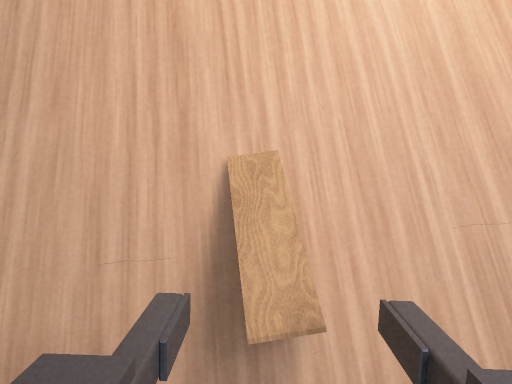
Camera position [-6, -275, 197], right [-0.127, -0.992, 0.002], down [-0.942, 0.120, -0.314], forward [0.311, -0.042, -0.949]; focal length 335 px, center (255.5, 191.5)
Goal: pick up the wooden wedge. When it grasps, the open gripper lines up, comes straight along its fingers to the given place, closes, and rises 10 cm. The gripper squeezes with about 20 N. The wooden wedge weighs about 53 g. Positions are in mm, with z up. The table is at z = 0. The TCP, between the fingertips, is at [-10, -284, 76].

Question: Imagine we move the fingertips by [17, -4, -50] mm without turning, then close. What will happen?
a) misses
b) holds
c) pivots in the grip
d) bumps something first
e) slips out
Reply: b

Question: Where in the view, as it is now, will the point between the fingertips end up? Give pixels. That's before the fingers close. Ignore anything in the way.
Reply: [278, 271]
